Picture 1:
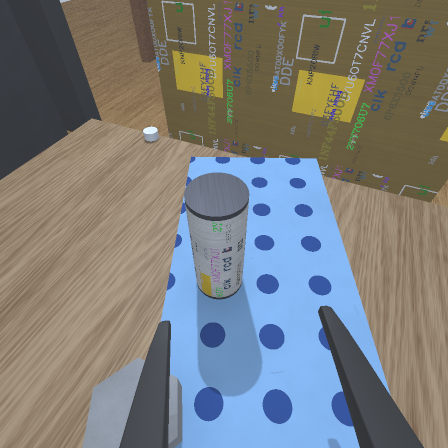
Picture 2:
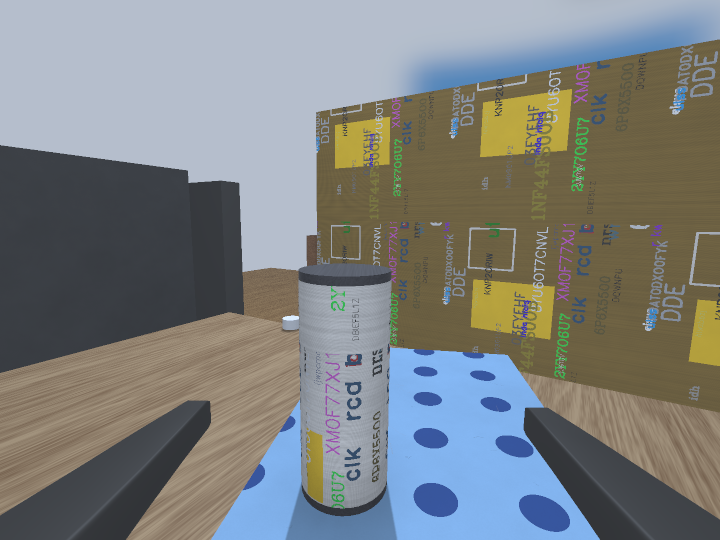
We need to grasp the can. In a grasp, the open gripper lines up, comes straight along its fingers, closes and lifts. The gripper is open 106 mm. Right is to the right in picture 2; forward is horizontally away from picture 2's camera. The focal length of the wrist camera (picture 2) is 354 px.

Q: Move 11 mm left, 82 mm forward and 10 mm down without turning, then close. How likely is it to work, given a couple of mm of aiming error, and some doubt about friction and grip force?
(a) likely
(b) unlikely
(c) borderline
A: a

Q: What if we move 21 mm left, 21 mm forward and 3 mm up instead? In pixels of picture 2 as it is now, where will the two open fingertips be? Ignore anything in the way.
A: [180, 375] and [447, 380]

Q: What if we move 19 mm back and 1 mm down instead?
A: [183, 450] and [555, 459]

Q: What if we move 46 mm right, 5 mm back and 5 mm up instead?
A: [343, 407] and [676, 414]
